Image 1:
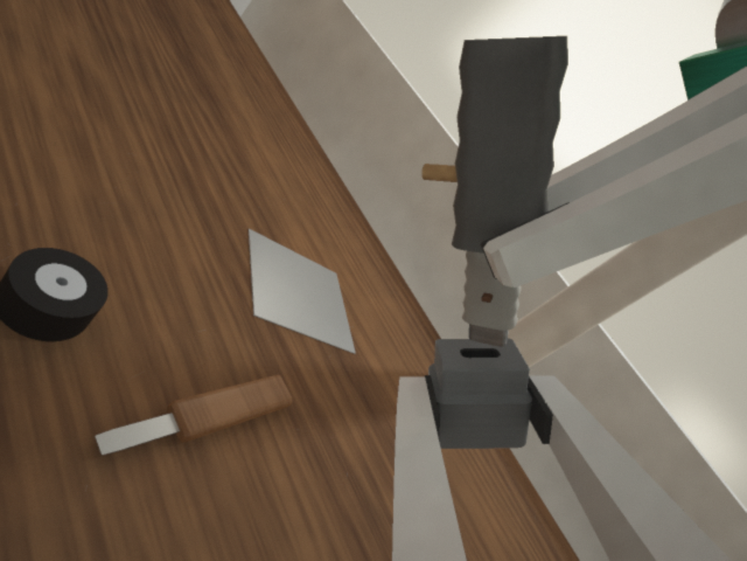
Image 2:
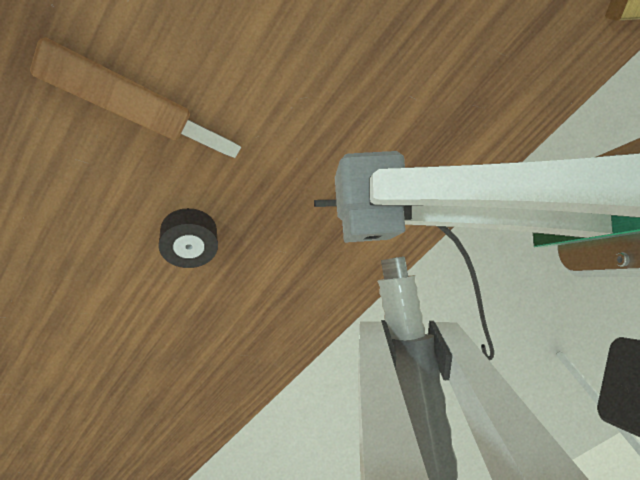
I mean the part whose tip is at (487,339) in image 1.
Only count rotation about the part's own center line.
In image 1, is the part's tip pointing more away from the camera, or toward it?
away
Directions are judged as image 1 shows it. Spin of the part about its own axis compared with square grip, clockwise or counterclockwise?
clockwise
